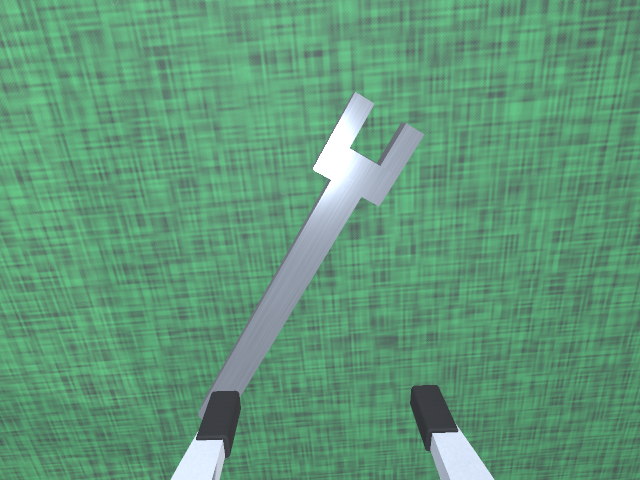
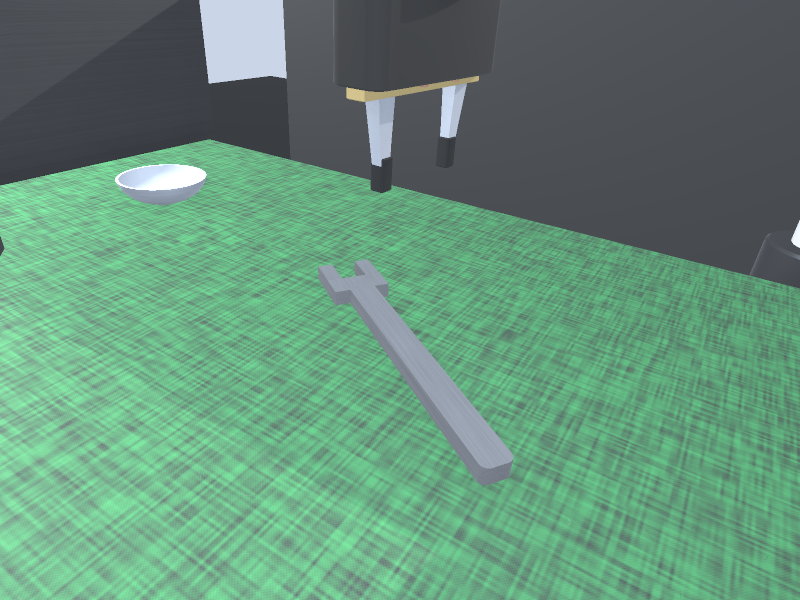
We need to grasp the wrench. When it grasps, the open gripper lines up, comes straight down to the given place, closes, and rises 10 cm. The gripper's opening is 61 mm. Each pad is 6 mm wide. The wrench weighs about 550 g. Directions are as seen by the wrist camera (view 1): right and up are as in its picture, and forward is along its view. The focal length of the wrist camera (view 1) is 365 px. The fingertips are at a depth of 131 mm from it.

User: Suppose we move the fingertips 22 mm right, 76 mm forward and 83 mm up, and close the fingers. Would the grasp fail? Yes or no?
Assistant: Yes

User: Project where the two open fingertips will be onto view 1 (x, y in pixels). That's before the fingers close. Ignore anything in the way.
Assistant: [308, 193] and [416, 191]

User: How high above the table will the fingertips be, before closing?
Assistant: 19 mm

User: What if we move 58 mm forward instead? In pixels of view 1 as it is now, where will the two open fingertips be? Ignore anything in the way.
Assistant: [264, 351] and [382, 347]

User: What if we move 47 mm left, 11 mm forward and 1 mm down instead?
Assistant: [125, 390] and [283, 385]

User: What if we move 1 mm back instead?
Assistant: [239, 401] and [411, 396]

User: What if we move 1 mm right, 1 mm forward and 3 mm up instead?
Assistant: [243, 389] and [412, 384]
